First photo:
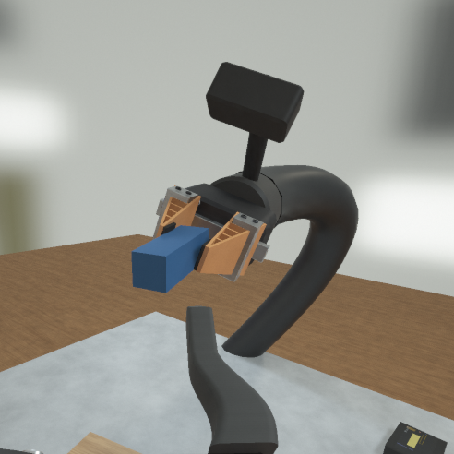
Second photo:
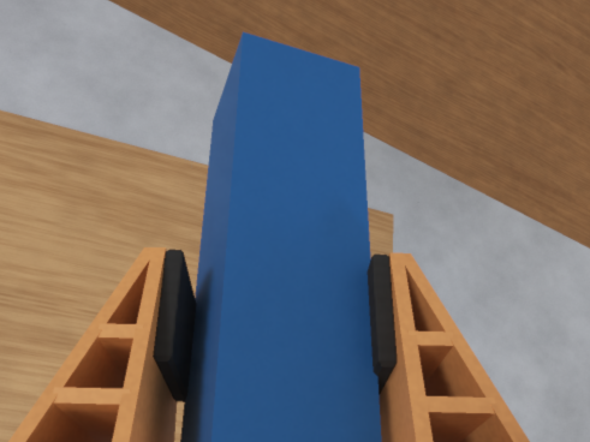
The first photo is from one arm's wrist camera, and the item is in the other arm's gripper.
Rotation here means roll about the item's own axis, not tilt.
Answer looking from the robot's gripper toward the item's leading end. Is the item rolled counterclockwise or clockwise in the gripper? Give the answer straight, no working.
Clockwise

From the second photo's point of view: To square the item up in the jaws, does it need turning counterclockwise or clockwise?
Counterclockwise

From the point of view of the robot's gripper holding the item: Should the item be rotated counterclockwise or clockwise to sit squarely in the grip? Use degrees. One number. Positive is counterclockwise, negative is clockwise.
18

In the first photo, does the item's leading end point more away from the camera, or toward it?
Toward
